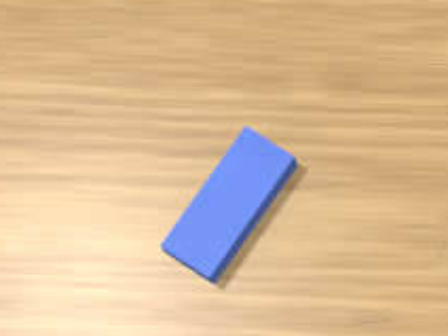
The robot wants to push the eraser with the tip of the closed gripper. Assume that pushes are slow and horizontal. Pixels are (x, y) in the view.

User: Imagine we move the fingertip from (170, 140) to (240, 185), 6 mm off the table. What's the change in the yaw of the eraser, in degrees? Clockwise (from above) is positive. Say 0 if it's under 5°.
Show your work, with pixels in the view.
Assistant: In the view, it goes mostly right.
The center of mass is at (230, 205).
The push's line passes above the center of mass.
Pushing right, above the center of mass, turns it clockwise.
Answer: 25
